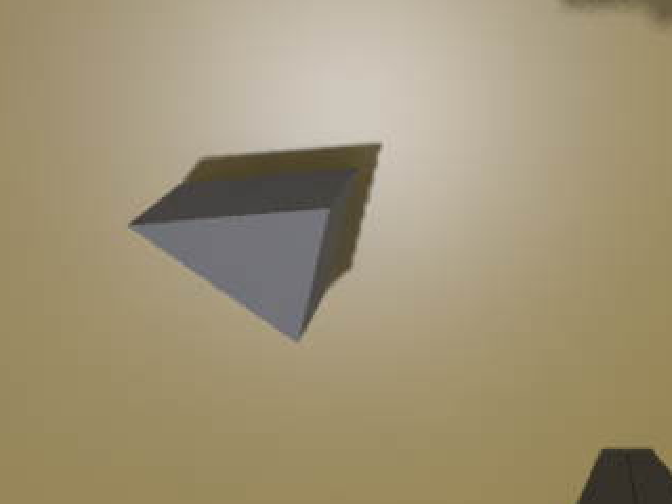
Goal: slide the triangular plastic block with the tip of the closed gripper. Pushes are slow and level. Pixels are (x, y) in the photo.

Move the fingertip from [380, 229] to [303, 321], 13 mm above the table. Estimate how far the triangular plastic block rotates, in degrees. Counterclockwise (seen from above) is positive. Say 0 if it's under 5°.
-20
